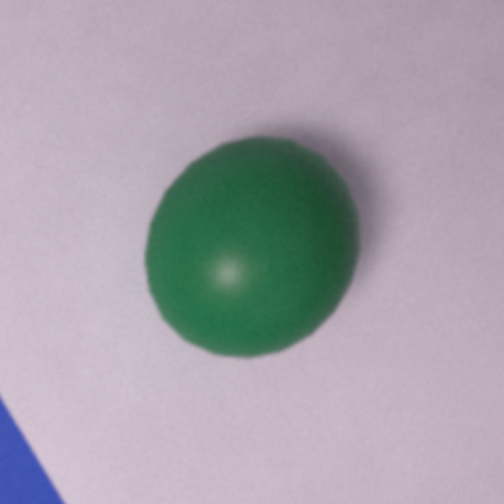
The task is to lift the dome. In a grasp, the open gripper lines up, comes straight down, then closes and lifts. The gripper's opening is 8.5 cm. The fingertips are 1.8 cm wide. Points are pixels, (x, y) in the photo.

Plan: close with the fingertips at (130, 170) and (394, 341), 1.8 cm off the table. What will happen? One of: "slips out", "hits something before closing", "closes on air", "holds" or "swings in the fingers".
slips out
